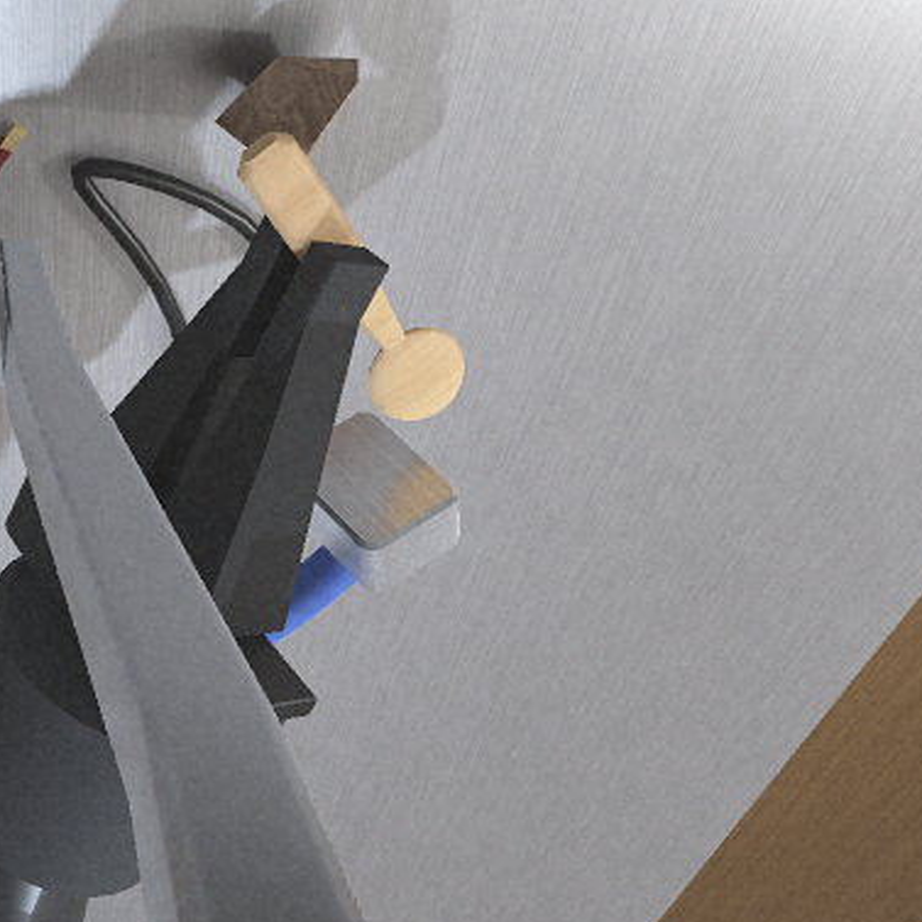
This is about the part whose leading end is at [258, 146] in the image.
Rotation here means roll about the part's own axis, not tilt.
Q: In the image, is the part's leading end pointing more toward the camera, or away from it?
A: toward
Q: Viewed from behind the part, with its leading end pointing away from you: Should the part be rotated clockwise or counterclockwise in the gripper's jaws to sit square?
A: clockwise
